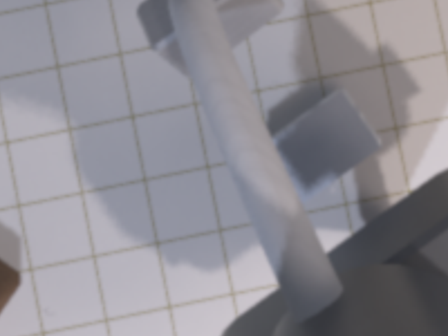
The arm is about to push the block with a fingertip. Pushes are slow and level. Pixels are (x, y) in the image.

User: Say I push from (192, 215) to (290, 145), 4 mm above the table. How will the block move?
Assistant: It slides, and turns clockwise by about 15° (seen from above).
